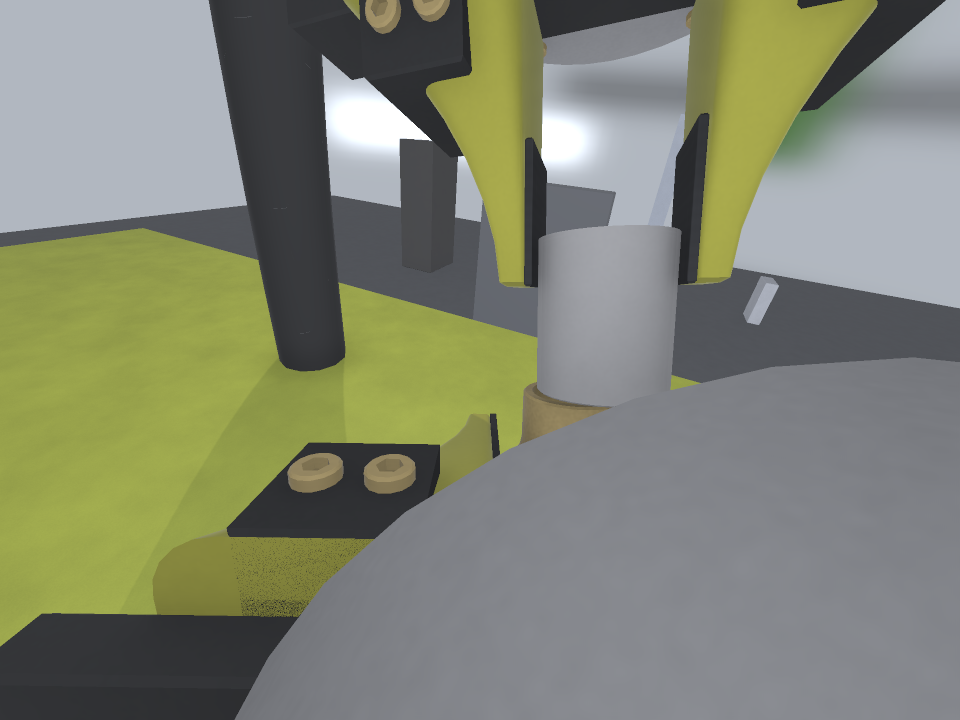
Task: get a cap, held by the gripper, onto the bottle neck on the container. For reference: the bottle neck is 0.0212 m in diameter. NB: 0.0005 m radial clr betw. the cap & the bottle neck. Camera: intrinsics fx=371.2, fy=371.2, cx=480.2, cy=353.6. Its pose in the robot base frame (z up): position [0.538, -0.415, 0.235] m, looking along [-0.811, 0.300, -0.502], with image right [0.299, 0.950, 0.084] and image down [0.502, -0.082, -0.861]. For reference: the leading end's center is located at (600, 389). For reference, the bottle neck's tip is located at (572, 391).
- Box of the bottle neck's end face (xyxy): [525, 379, 622, 407]
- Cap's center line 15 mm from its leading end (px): (603, 313)
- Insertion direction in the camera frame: [-0.02, 0.98, 0.19]
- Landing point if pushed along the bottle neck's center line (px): (599, 402)
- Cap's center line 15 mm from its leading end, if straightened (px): (606, 313)

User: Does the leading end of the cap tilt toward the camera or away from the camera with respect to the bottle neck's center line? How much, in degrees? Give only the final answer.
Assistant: Toward, 1°

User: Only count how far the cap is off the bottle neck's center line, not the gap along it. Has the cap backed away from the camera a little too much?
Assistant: No

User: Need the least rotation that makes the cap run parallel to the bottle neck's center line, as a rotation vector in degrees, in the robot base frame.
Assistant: [-1, 2, 0]

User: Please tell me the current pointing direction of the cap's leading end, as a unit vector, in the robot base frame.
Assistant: [0.37, -0.02, -0.93]

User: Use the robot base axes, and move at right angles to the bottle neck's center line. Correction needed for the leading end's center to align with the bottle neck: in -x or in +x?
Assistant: -x

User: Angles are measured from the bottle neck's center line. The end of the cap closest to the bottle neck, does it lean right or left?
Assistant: It leans right.

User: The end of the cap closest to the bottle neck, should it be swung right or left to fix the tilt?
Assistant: It should be swung left.

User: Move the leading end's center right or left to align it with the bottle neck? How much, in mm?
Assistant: Left, 5.4 mm

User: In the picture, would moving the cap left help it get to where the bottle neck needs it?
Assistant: Yes
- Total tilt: 3°
